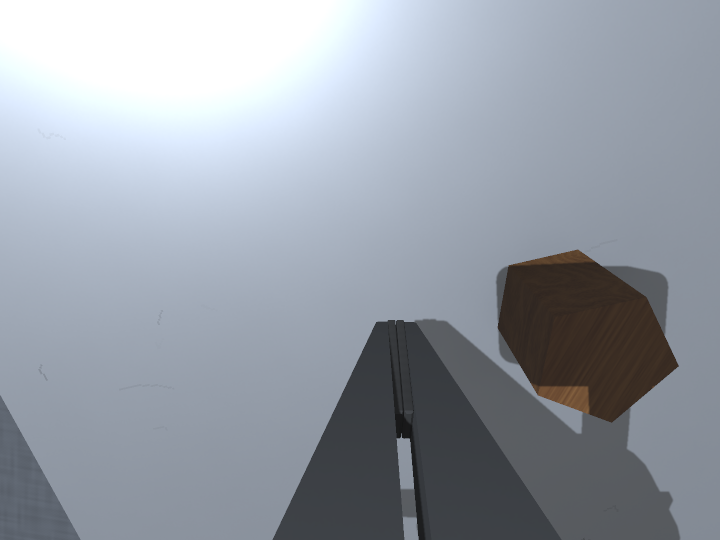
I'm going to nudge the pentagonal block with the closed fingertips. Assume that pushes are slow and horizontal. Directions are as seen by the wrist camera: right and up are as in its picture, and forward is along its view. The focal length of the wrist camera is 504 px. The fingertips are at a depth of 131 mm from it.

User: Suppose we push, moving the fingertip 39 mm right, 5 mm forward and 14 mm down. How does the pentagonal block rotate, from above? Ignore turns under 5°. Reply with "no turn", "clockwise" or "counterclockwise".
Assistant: counterclockwise

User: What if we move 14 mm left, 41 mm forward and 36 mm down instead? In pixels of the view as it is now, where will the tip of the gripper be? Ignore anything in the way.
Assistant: [345, 421]

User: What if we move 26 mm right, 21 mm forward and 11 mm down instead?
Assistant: [477, 361]

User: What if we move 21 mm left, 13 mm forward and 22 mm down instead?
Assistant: [317, 402]
